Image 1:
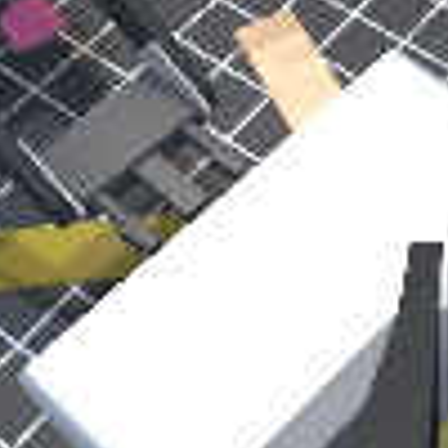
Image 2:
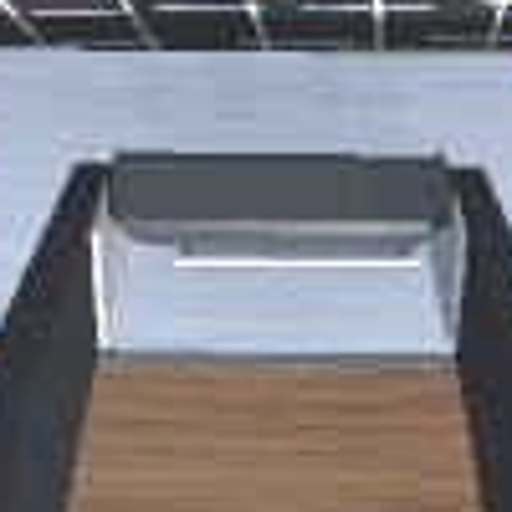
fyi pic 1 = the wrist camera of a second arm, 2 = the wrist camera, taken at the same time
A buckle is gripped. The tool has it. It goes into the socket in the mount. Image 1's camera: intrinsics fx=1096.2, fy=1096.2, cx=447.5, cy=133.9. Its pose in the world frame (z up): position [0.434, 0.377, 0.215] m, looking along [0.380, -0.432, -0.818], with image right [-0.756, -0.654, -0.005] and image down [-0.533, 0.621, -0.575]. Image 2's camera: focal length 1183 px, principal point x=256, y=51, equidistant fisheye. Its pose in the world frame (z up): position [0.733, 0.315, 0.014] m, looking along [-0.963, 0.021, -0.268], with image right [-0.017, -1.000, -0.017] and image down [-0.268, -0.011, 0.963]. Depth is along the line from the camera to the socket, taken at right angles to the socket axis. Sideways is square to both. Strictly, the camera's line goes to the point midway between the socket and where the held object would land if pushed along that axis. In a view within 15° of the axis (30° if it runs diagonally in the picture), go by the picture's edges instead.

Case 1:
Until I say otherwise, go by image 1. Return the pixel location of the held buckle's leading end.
x=201, y=212
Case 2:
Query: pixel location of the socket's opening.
x=226, y=217
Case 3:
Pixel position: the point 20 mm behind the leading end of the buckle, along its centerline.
x=146, y=165
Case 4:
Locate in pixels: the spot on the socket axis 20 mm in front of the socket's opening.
x=170, y=171
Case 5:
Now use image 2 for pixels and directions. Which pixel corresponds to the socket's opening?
x=296, y=236
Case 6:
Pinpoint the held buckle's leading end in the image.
x=277, y=230
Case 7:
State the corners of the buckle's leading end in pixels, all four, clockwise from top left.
x=170, y=209, x=384, y=212, x=384, y=251, x=169, y=248
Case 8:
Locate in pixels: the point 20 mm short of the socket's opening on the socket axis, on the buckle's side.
x=299, y=218
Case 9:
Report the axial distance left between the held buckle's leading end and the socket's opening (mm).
5.6
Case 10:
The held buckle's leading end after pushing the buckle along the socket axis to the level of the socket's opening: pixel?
x=277, y=235
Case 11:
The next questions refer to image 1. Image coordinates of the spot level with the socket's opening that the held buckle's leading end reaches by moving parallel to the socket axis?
x=217, y=226
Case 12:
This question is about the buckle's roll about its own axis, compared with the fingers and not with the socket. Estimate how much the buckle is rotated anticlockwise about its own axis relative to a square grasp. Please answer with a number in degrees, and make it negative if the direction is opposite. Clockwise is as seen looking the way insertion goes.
0
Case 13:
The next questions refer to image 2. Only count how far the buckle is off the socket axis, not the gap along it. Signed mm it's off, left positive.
2.9 mm
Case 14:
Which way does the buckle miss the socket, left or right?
left
